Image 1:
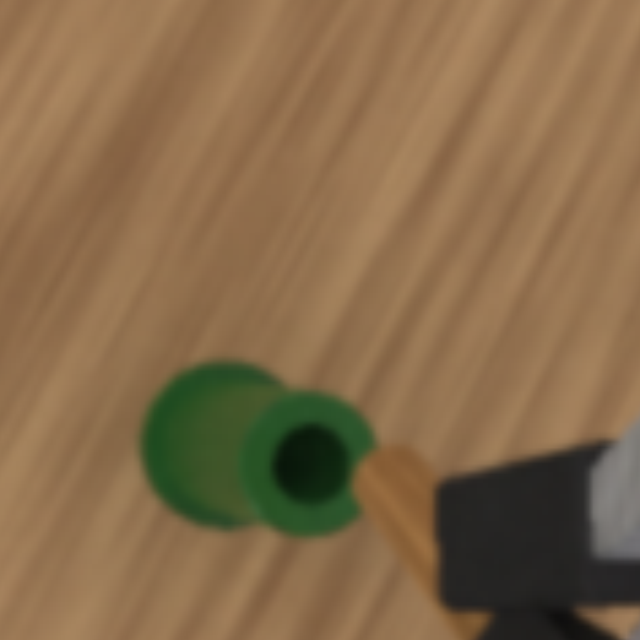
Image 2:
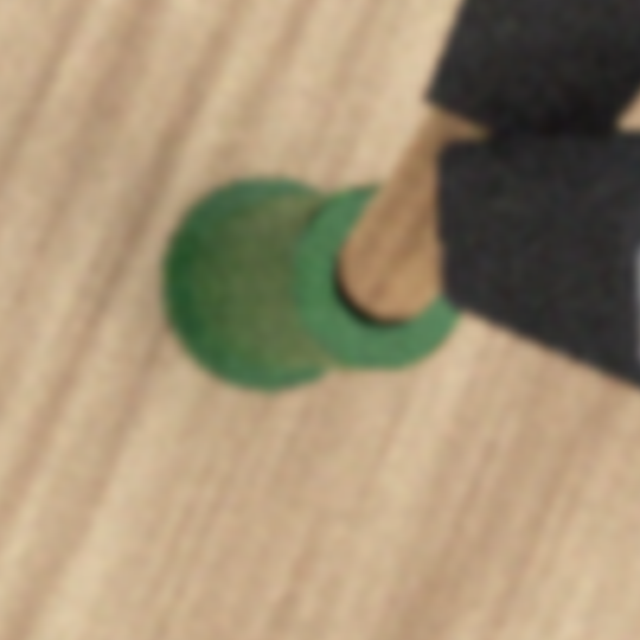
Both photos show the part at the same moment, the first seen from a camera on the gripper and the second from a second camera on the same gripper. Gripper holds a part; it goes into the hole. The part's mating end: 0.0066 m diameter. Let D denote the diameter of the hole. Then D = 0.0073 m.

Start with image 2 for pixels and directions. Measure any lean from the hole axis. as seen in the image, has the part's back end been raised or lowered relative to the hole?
it's been raised.

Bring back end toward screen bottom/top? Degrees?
Toward screen bottom, 19°

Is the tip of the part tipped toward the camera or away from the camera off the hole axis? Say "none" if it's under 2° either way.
none

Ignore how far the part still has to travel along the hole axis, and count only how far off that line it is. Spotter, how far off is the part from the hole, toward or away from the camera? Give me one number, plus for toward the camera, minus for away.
+3 mm

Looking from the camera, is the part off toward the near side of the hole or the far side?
Near side

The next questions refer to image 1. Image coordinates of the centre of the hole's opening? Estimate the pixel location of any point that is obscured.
(311, 465)

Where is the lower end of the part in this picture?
(388, 476)

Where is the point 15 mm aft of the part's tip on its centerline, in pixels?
(445, 551)

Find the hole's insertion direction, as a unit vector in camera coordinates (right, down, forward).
[-0.22, -0.09, 0.97]

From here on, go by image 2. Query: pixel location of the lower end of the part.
(387, 273)

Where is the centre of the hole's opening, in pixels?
(381, 277)

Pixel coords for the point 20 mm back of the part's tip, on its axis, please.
(464, 159)

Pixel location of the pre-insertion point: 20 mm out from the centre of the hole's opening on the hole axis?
(471, 272)

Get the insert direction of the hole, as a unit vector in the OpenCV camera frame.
[-0.20, 0.20, 0.96]

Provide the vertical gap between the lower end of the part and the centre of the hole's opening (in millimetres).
12

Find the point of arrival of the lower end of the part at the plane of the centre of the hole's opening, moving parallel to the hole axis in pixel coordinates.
(336, 276)

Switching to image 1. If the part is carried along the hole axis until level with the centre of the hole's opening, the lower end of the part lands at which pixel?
(346, 467)
